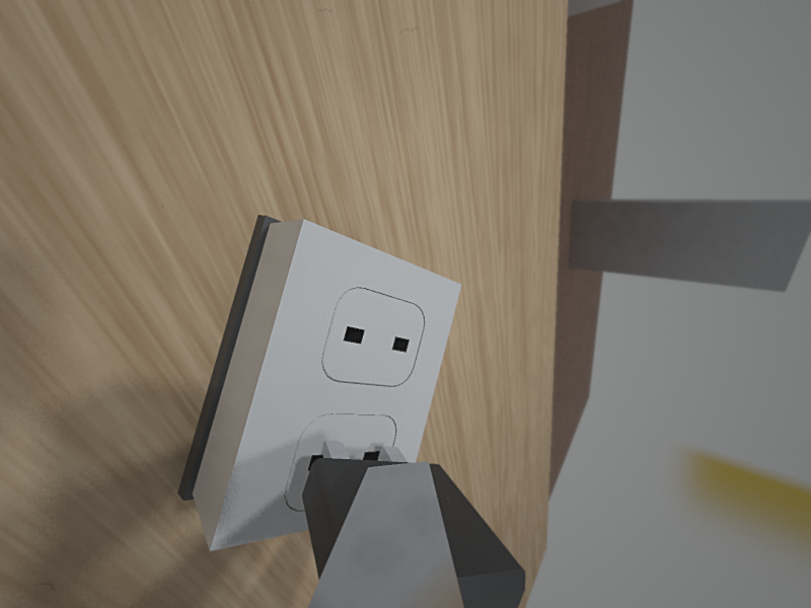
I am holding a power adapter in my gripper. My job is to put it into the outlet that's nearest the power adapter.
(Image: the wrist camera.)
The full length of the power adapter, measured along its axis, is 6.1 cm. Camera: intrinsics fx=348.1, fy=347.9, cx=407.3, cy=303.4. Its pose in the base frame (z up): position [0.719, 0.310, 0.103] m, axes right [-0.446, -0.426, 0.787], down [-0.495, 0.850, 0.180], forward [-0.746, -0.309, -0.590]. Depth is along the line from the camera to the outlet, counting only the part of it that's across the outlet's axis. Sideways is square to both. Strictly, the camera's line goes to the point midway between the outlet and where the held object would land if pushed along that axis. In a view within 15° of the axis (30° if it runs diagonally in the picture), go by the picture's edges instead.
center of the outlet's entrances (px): [346, 460]
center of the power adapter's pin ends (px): [361, 448]
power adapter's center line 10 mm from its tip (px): [369, 465]
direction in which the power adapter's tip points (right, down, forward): [-0.41, -0.20, 0.89]
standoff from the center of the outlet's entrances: 0.35 cm
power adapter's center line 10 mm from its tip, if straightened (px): [376, 461]
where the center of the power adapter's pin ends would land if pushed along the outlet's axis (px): [356, 444]
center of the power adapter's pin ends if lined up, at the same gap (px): [351, 464]

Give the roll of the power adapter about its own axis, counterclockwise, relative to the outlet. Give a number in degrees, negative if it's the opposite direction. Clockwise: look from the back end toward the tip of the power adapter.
0.7

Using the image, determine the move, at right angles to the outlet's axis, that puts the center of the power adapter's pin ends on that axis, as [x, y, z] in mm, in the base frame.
[0.3, 6.2, -0.5]

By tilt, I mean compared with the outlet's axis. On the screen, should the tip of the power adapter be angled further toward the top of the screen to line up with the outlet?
No

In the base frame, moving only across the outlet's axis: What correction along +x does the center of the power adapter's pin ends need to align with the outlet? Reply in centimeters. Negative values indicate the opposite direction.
0.03

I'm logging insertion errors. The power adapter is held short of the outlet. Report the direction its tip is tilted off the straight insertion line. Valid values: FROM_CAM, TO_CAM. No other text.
FROM_CAM

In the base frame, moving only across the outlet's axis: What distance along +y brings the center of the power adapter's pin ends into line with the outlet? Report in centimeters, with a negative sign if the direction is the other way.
0.62

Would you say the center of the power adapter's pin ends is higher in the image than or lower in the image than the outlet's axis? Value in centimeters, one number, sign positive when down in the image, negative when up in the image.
-0.61

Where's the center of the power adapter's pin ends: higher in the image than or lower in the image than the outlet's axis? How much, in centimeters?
higher, 0.61 cm

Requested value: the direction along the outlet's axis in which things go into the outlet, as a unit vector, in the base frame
[-0.22, -0.08, -0.97]

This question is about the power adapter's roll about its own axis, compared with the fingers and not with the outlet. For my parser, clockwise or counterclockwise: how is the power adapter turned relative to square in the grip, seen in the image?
clockwise
